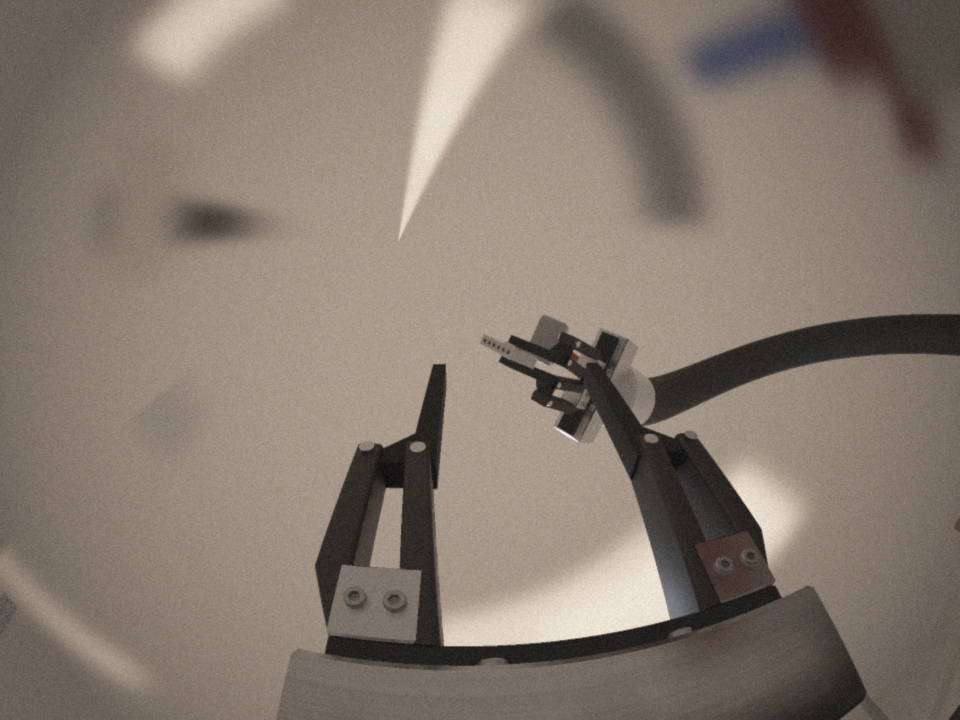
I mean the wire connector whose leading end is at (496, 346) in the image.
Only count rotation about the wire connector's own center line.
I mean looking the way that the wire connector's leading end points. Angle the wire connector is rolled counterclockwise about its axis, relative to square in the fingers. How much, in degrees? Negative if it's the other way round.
0
